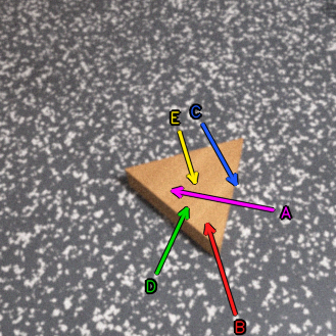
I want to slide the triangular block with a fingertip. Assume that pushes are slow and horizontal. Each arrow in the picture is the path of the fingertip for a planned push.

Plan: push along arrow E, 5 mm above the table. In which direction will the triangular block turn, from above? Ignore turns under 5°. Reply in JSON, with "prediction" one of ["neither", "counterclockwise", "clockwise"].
{"prediction": "neither"}
